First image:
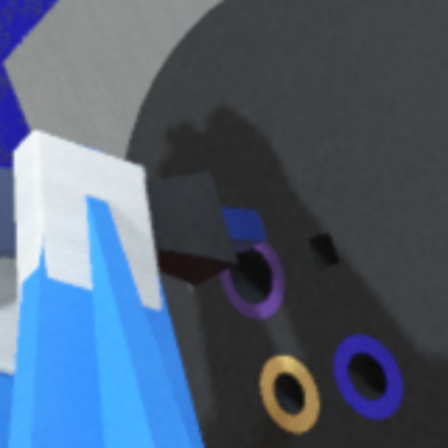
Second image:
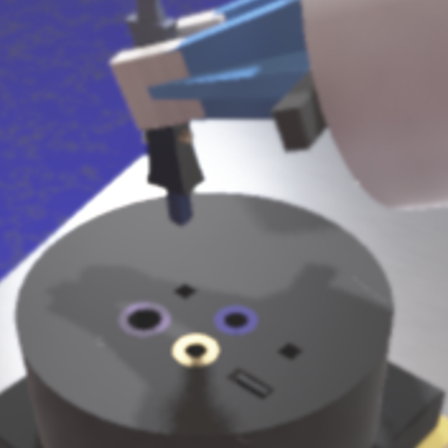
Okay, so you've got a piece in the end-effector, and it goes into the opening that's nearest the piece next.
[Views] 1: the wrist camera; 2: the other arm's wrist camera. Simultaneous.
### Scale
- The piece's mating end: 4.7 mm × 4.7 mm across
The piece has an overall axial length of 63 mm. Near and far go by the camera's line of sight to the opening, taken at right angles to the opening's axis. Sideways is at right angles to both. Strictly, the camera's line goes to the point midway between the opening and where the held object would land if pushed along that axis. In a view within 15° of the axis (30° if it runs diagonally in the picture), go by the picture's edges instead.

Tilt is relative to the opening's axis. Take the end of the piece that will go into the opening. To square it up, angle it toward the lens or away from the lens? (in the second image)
Away from the lens
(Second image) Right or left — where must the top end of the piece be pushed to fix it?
It must be pushed to the right.
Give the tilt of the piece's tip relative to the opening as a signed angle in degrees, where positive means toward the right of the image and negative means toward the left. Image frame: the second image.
+4.9°
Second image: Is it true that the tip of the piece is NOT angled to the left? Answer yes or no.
yes
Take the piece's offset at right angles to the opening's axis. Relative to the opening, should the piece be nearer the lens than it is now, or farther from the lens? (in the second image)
Nearer
